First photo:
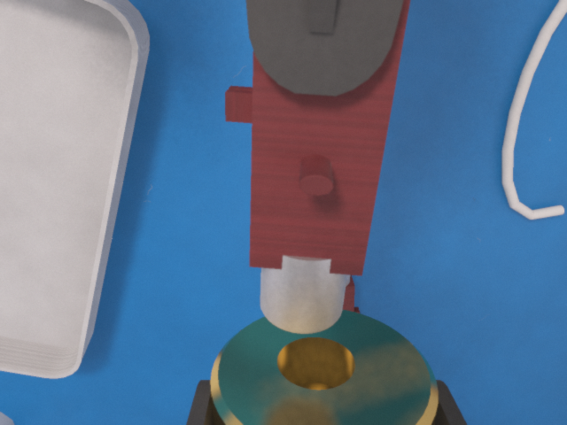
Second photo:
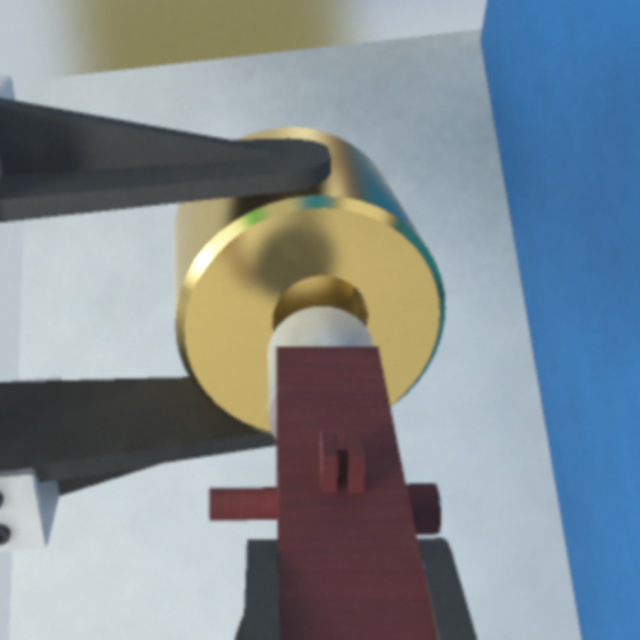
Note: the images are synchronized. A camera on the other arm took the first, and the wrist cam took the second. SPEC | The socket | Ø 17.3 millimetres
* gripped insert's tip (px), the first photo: [300, 306]
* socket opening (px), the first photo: [316, 361]
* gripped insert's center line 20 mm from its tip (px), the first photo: [308, 220]
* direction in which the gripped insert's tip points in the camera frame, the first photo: [-0.06, 0.89, 0.46]
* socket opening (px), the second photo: [320, 319]
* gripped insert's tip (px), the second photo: [320, 349]
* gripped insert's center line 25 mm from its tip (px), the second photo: [330, 454]
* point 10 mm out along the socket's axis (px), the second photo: [329, 348]
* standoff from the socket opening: 15.8 mm
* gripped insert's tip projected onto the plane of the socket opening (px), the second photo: [306, 302]
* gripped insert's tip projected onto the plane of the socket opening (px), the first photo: [299, 368]

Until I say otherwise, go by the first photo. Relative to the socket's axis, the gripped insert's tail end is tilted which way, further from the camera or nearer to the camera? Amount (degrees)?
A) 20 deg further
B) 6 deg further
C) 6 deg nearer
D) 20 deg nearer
C

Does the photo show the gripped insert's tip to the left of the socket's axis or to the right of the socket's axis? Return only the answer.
left

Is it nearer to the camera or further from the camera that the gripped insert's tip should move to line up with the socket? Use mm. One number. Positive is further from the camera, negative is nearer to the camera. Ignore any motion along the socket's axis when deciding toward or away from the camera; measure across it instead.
2.5

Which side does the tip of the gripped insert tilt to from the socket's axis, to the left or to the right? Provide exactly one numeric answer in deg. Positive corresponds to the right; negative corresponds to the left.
-4

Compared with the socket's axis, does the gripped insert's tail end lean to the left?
no

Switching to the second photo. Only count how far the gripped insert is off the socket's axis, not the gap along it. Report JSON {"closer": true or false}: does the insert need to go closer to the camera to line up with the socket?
{"closer": false}

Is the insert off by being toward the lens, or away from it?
Toward the lens, 4.1 mm.
